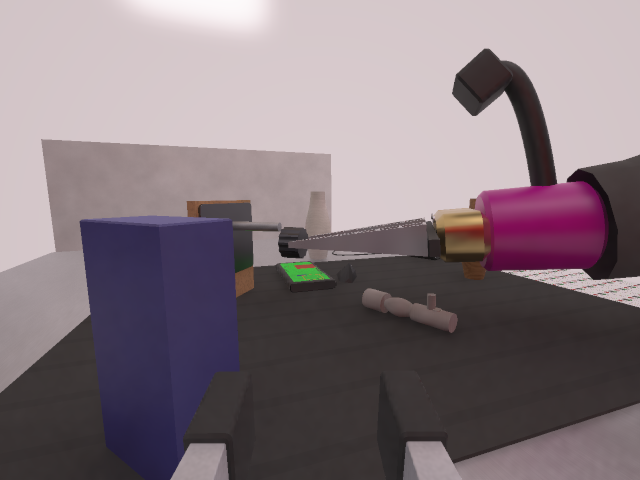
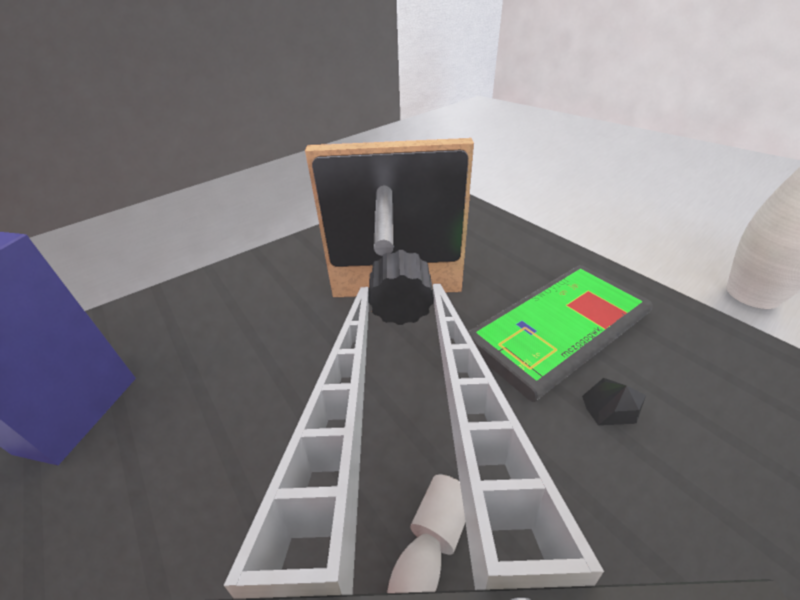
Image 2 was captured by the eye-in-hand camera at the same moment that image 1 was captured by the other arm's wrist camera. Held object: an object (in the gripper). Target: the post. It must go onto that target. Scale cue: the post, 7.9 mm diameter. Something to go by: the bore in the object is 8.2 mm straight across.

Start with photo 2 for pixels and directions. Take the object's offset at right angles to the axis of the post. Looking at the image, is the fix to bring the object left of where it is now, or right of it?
The fix is to bring it left.

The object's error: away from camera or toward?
Away from the camera.

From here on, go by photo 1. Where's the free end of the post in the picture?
[279, 227]

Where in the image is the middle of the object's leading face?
[284, 242]

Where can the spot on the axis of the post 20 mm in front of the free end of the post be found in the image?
[301, 227]

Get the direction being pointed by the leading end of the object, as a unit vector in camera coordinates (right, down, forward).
[-0.95, -0.03, 0.31]

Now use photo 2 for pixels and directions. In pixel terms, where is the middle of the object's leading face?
[400, 275]

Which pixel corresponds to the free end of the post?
[383, 247]

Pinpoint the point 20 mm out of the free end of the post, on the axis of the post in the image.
[383, 277]

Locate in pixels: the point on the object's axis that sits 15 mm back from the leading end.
[401, 298]

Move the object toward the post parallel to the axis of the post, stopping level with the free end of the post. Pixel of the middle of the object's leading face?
[399, 273]

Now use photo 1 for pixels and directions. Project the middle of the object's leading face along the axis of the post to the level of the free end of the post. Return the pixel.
[283, 242]

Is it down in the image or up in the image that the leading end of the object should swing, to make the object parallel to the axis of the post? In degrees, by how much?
0°

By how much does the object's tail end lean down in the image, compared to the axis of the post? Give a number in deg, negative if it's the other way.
0
